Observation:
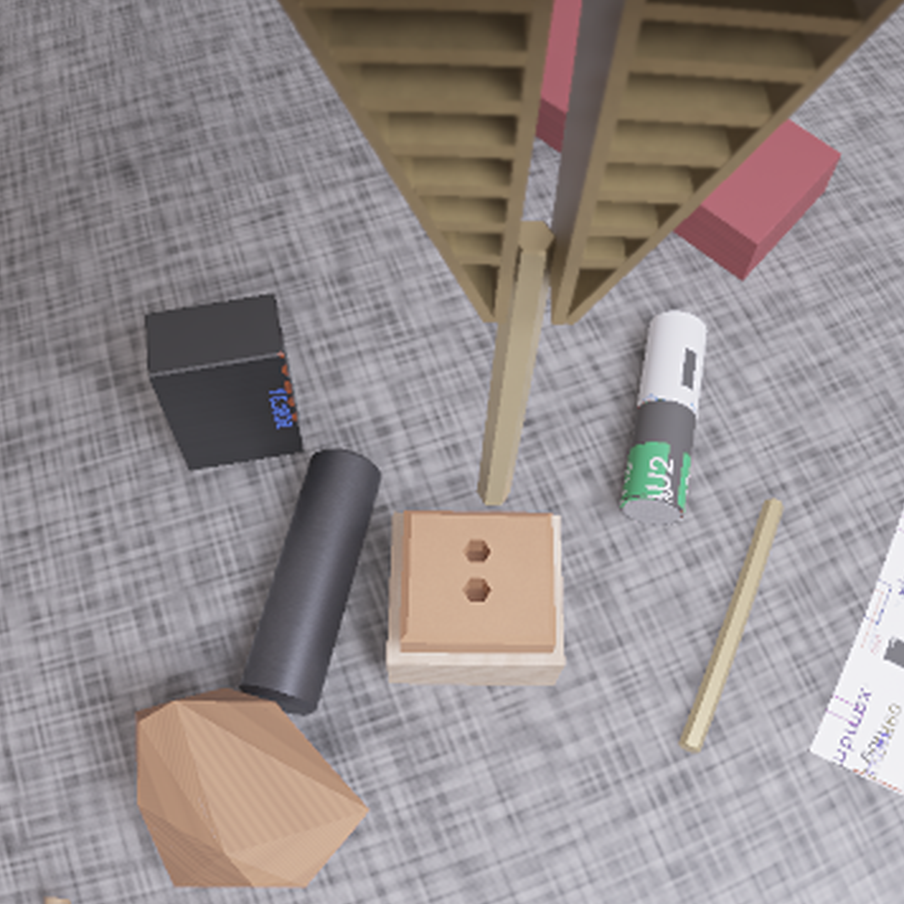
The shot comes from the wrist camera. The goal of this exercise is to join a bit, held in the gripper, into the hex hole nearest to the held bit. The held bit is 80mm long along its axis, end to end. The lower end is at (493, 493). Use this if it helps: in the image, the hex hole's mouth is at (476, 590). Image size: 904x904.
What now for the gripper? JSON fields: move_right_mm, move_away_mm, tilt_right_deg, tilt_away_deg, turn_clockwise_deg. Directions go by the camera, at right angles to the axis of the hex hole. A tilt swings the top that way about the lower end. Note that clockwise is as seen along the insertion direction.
{"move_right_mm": 0.0, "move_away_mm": 0.0, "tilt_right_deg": 0, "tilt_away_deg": 0, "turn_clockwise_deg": 0}
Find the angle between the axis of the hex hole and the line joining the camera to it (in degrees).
19
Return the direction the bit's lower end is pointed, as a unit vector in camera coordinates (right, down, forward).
[-0.02, 0.58, 0.81]
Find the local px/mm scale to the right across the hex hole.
4.1
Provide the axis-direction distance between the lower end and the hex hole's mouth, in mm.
59.1
